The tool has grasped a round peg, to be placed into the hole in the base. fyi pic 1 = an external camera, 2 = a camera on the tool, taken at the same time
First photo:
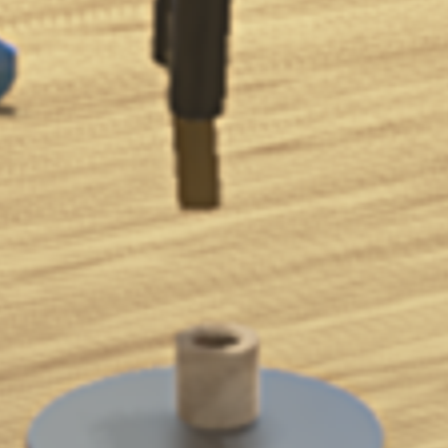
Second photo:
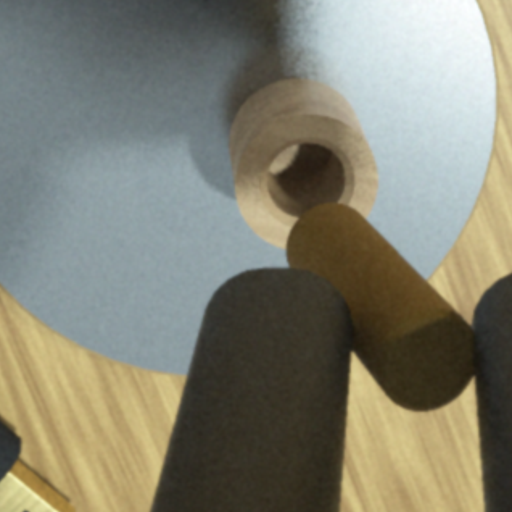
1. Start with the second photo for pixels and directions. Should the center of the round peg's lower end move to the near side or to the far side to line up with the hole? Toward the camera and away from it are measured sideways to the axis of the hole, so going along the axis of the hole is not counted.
far side
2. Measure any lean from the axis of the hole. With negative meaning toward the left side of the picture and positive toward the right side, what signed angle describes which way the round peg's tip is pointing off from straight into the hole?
-10.0°
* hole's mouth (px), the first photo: (216, 337)
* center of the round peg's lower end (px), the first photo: (200, 209)
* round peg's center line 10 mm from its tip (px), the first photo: (196, 159)
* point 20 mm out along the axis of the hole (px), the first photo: (215, 243)
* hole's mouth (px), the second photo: (307, 183)
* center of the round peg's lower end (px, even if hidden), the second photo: (327, 244)
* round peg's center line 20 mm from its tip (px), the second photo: (387, 313)
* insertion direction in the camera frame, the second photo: [-0.16, -0.19, 0.97]
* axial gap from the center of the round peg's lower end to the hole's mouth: 2.76 cm
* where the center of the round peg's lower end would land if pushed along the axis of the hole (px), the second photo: (302, 158)
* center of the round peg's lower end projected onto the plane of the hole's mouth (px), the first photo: (201, 339)
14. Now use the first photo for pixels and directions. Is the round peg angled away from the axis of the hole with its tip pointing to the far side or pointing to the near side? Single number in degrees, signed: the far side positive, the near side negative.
-9.2
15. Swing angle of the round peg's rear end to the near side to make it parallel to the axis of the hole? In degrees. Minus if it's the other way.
9.2
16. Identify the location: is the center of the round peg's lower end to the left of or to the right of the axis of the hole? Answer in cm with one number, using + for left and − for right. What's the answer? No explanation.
0.30
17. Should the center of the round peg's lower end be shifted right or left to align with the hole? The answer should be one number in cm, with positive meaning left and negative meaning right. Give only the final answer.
-0.30
